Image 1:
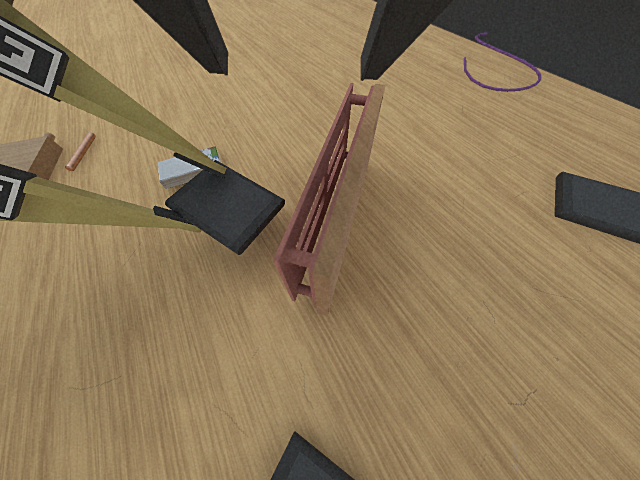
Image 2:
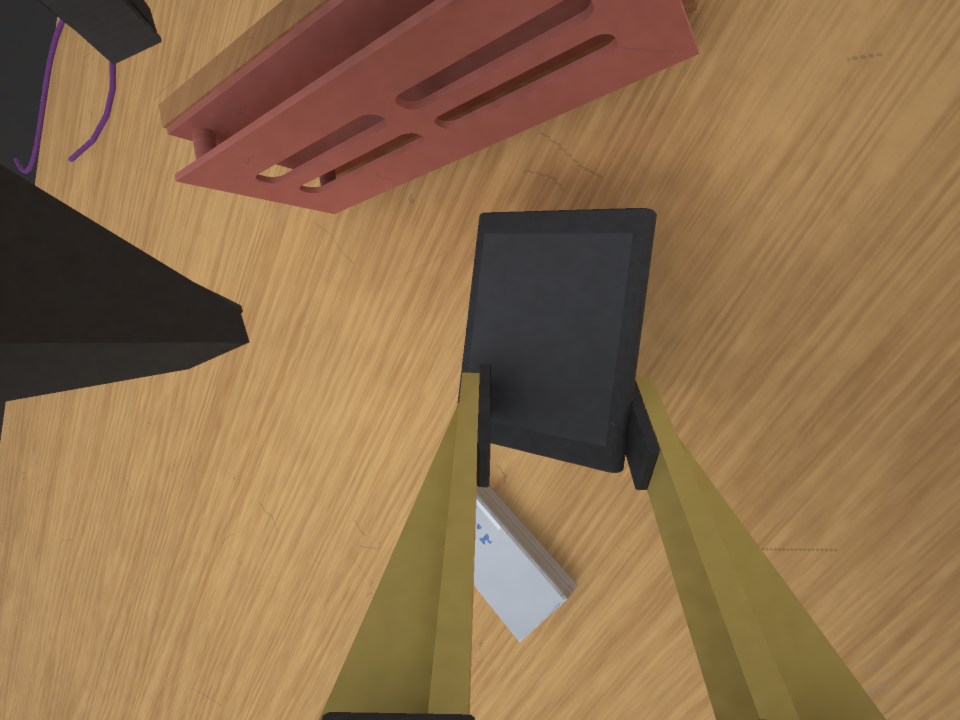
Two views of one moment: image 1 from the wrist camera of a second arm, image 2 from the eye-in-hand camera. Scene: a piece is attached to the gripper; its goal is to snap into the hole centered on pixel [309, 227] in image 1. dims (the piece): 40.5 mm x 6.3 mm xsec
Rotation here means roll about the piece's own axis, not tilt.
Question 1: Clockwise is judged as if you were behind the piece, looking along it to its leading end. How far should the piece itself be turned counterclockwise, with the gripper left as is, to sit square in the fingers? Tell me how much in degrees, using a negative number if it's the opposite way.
-31
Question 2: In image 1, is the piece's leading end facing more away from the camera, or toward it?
toward
